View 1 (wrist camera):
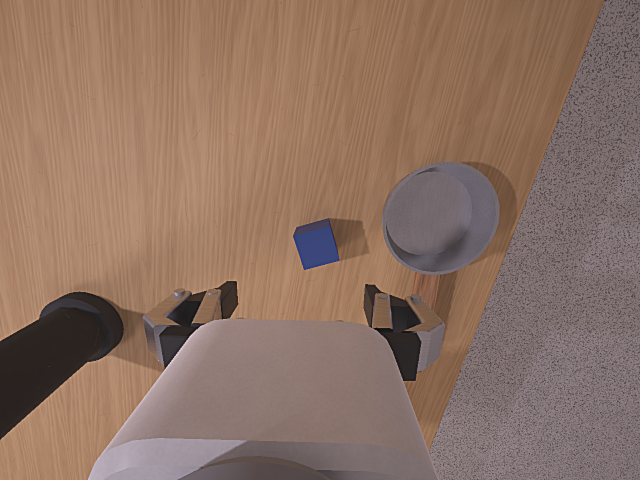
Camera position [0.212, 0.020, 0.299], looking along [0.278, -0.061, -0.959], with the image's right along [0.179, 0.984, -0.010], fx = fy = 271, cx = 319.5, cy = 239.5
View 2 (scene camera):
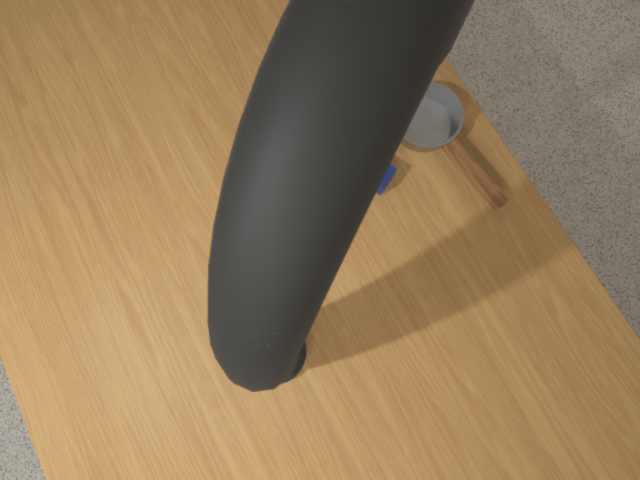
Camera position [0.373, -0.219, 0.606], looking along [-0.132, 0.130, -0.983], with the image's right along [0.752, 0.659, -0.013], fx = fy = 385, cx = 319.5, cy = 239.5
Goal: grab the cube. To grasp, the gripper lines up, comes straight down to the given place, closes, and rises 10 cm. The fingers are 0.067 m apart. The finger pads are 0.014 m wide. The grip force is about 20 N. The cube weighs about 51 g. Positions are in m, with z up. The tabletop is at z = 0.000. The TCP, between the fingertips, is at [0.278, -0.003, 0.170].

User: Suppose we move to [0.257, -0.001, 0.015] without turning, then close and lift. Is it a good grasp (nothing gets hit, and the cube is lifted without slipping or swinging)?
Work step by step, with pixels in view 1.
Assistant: Open fingertips: [278, 205] and [341, 207]
Their height above the table: 0.015 m
Way in: clear.
Between the pads: nothing. They close 0.008 m to the side of it.
Answer: No

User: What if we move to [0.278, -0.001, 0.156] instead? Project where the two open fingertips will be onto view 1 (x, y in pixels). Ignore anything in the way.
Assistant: [248, 281] and [364, 284]

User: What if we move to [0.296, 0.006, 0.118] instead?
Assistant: [278, 279] and [369, 281]

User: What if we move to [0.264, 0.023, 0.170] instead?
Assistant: [280, 260] and [412, 263]
